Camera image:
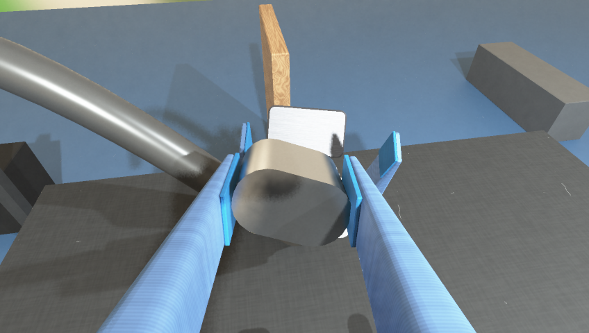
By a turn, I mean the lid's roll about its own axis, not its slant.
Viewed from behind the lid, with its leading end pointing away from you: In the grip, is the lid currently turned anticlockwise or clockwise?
clockwise
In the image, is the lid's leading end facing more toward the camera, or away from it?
away
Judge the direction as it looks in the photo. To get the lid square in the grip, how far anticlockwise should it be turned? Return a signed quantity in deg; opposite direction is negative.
17
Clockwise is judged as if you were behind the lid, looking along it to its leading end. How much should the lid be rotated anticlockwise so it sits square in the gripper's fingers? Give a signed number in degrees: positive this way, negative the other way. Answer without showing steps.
17
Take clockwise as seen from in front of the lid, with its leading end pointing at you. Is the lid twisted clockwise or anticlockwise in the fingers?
anticlockwise
